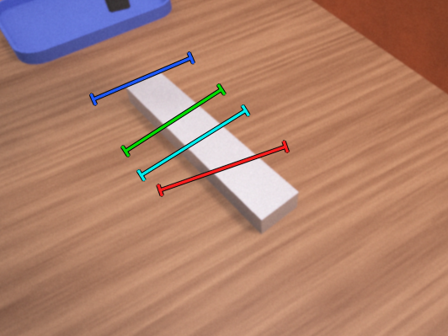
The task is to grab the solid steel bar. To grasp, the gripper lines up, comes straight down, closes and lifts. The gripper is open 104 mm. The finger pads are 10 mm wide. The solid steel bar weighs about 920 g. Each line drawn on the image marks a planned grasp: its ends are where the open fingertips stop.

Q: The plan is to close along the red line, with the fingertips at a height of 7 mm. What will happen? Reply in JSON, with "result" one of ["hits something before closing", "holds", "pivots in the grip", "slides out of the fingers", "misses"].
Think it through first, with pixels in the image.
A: Open fingertips: (160, 190) and (285, 146)
Way in: clear.
The fingers overlap it by 11 mm from their tips.
Width at the pads: 38 mm
Once gripped, the pads press on it about 15° from head-on.
Weight: about 920 g
Center of mass: (202, 140), 34 mm horizontally from the middle of where it's gripped
That's more twist than the pads can resist.
Answer: {"result": "pivots in the grip"}
